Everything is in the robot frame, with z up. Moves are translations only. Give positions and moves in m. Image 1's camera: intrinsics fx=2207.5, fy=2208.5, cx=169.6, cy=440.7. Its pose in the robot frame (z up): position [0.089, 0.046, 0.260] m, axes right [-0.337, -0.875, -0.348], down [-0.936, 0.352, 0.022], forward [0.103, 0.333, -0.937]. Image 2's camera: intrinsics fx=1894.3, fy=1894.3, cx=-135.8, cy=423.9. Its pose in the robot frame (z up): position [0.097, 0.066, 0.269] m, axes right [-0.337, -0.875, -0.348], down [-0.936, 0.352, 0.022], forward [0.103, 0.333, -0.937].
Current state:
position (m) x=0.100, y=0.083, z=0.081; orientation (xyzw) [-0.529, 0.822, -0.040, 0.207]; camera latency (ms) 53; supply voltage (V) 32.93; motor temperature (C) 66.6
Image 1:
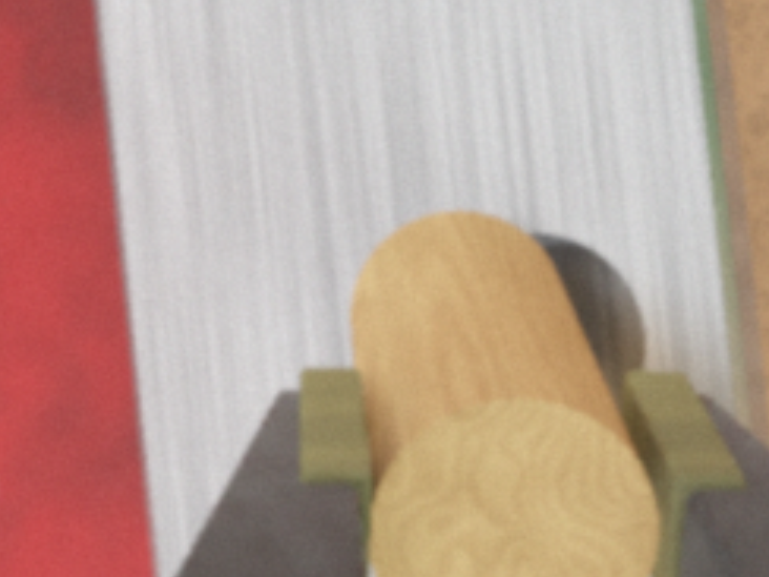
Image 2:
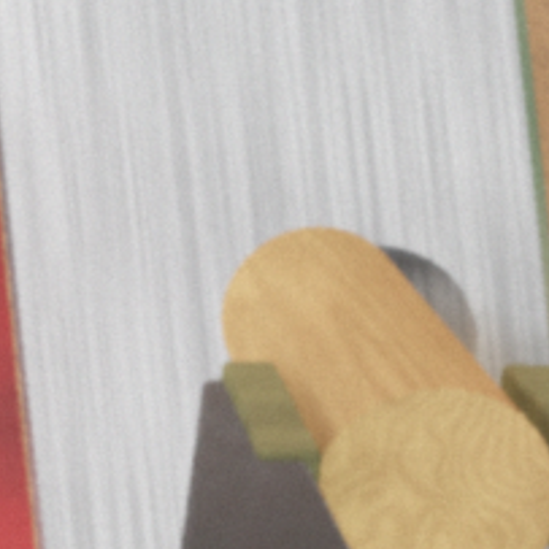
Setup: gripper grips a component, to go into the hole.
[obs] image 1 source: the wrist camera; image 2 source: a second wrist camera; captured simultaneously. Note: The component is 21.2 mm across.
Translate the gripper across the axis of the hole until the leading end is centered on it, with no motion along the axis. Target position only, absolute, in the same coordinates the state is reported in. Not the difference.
x=0.095, y=0.078, z=0.081
